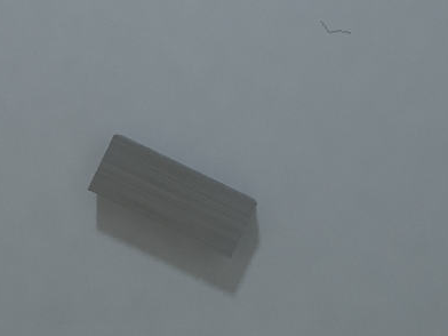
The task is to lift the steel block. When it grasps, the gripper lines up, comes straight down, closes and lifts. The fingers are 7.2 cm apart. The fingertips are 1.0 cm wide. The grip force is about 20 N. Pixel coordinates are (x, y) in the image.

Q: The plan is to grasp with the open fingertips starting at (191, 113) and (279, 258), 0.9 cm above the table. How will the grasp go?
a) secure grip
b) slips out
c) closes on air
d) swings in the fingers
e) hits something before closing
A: b
